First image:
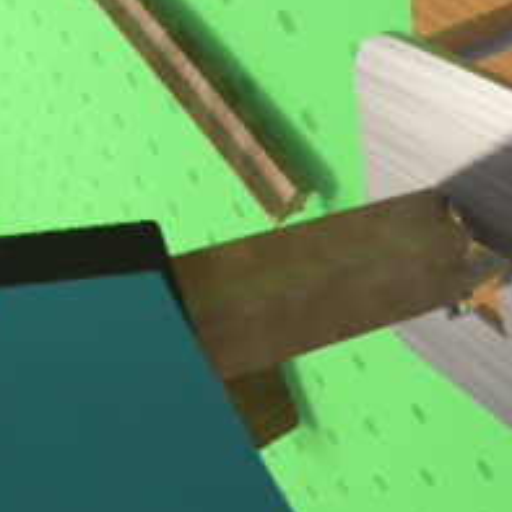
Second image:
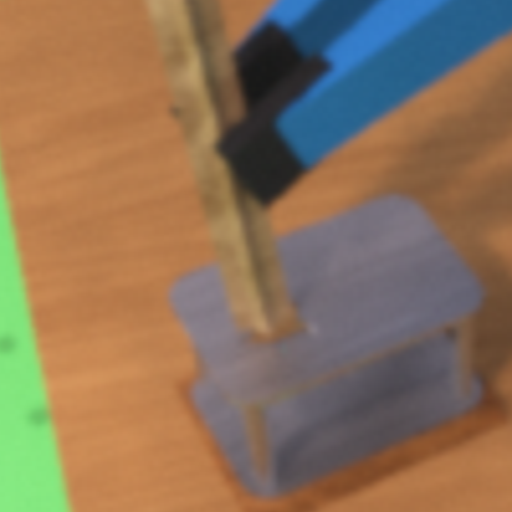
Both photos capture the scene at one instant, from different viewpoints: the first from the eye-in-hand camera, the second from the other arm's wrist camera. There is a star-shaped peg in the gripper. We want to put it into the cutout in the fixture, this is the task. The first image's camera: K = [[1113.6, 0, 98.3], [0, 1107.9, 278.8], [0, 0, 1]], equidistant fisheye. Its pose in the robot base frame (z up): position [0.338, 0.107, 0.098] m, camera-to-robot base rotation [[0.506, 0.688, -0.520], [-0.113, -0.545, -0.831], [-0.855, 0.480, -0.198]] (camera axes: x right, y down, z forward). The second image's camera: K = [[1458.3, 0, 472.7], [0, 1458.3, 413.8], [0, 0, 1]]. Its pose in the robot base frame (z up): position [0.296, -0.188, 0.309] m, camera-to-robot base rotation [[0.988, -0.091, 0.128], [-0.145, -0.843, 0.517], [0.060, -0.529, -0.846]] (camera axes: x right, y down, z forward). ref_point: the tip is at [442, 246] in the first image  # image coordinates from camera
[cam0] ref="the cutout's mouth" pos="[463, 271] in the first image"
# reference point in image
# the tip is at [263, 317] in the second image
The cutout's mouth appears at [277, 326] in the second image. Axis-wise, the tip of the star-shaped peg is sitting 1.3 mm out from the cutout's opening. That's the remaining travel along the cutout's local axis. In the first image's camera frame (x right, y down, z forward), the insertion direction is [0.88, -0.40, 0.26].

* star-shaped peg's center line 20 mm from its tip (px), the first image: [292, 292]
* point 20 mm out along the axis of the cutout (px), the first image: [318, 346]
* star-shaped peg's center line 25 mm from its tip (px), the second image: [240, 228]
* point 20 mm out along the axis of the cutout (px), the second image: [268, 265]
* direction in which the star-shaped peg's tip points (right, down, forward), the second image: [0.09, 0.71, 0.70]
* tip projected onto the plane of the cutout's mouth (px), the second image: [263, 321]
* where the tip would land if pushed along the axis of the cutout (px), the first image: [451, 242]

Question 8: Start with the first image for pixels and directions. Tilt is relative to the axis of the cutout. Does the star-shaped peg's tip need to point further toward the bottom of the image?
No

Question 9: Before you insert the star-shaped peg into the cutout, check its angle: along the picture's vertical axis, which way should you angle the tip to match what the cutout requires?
Up

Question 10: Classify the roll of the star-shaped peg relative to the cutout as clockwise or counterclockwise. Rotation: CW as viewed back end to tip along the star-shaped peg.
counterclockwise

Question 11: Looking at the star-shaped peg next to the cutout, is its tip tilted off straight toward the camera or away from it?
Its tip is tilted off away from the camera.

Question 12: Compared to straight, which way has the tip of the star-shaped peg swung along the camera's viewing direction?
Away from the camera
